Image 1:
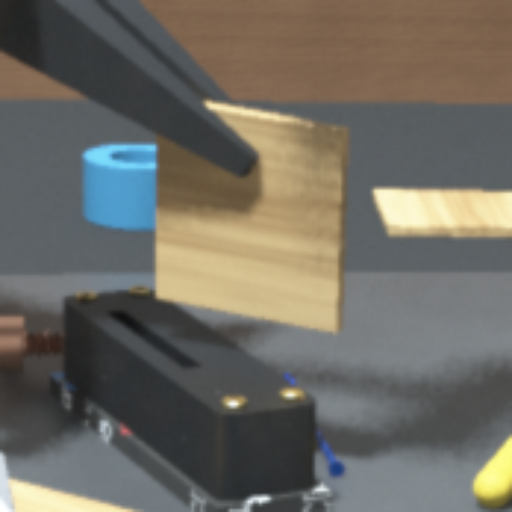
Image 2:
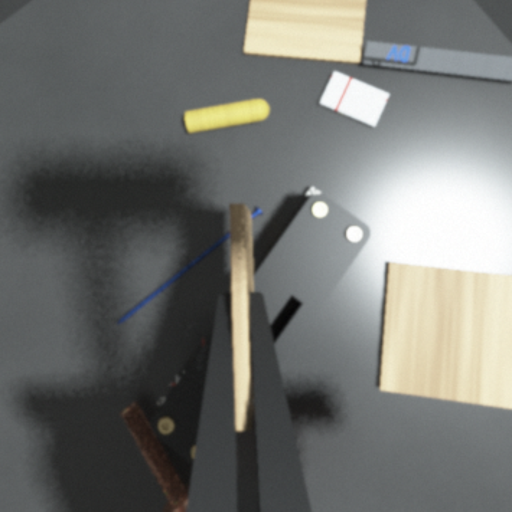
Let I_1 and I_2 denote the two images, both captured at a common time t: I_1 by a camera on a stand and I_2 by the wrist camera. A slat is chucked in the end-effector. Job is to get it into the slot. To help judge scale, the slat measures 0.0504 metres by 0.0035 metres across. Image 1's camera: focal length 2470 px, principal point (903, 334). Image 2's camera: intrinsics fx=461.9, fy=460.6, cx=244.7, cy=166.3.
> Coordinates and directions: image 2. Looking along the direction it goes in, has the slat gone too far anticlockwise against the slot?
Yes

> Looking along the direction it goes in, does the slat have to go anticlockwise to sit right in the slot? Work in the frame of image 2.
No

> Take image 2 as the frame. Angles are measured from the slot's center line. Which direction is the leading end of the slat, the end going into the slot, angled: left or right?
left

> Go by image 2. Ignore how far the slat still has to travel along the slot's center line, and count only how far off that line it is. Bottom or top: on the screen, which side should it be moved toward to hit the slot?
bottom

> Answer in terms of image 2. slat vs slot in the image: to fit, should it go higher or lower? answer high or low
low

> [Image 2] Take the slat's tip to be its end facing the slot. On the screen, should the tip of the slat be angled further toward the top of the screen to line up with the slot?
Yes

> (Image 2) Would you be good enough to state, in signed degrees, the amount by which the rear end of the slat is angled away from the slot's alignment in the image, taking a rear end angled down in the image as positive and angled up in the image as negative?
-2°

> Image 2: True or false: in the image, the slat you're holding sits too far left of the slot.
True
